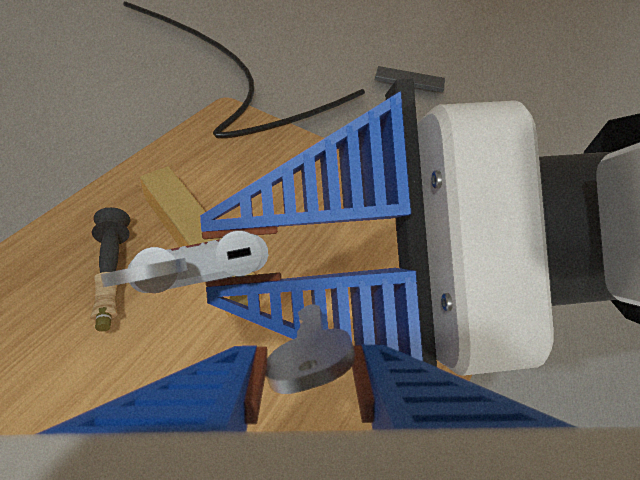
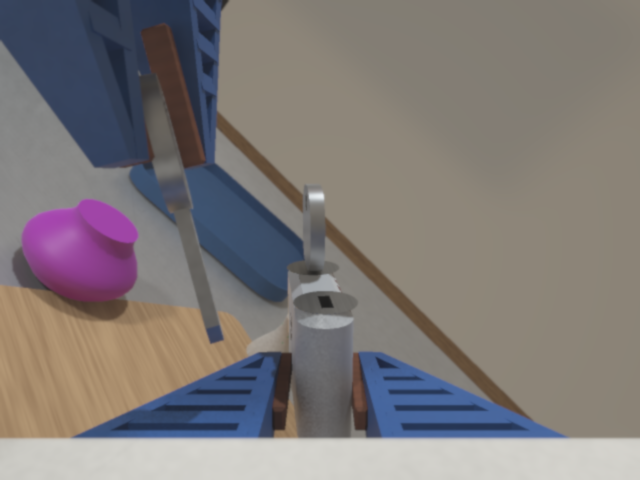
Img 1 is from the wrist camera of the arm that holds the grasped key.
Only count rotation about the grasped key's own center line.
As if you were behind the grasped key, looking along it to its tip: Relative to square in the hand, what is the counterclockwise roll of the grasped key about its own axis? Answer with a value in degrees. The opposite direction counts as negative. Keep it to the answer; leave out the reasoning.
18.1

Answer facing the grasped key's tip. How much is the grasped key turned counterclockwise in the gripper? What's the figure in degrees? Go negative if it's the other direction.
-18.1

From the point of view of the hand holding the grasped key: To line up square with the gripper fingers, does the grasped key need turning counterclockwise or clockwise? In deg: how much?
clockwise, 18.1°

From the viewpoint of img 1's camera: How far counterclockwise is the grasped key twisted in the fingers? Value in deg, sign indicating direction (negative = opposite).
18.1
